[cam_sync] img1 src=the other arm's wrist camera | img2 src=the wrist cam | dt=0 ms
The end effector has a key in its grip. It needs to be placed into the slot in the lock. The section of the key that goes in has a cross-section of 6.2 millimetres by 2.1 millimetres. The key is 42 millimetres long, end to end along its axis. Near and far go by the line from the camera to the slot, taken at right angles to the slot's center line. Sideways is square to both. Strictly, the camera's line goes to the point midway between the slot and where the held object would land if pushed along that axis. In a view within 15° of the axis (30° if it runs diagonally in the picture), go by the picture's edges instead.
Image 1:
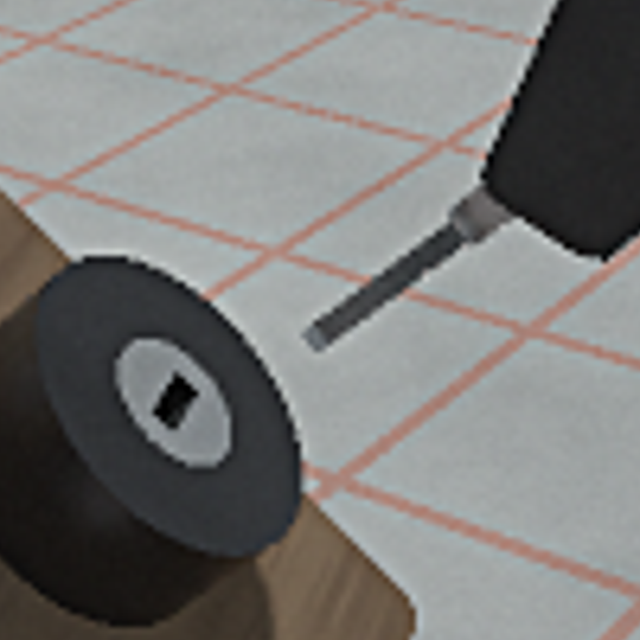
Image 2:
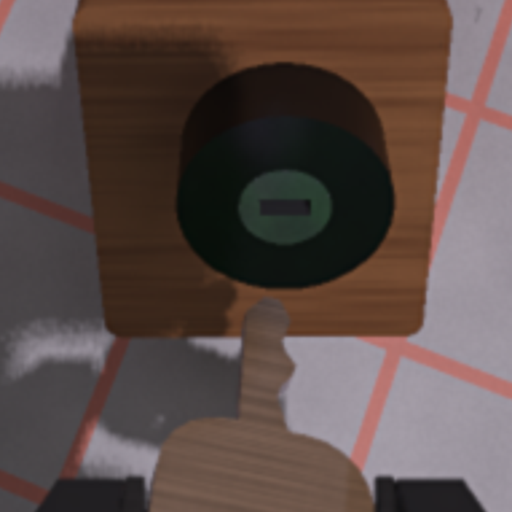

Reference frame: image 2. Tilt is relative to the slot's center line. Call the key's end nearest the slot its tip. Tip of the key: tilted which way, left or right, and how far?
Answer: 3° to the right
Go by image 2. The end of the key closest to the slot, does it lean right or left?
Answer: It leans right.
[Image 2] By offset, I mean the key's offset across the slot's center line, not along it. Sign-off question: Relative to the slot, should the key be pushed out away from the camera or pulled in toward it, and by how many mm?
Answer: In toward the camera, 2.5 mm
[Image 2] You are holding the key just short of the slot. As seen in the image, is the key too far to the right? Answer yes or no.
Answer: No
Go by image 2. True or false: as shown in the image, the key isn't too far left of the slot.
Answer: False
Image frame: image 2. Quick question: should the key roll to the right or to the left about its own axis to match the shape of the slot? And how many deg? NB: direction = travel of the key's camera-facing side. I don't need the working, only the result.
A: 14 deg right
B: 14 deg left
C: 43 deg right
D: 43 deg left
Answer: B
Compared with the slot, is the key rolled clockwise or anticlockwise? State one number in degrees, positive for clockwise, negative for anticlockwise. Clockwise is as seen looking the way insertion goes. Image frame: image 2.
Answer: 14
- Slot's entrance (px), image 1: (175, 401)
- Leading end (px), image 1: (313, 340)
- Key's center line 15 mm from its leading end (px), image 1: (447, 241)
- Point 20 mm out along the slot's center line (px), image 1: (339, 272)
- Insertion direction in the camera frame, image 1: [-0.68, 0.49, 0.55]
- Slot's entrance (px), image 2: (285, 207)
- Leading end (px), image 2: (270, 304)
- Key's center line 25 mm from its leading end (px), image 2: (263, 478)
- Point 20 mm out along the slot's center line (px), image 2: (289, 316)
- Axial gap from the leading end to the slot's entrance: 15.3 mm
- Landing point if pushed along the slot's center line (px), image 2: (268, 223)
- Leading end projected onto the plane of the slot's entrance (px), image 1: (188, 436)
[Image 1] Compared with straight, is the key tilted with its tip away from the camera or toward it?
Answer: It's tilted with its tip away from the camera.
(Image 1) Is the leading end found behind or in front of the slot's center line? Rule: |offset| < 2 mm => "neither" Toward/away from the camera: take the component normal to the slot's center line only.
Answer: neither
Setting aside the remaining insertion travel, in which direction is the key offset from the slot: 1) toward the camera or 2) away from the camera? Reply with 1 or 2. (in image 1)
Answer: 1
